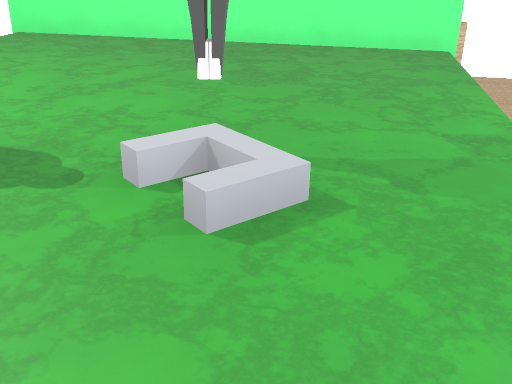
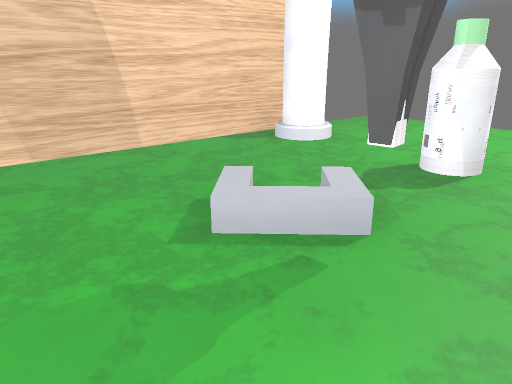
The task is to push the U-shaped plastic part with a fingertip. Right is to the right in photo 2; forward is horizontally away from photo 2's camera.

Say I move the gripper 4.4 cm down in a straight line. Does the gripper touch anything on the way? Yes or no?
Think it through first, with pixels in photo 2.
Path of the gripper's tip: (385, 144) to (379, 209)
Height above the table: 6.2 cm to 1.8 cm
After 3.7 cm, a finger hits the U-shaped plastic part at (370, 194).
Answer: Yes
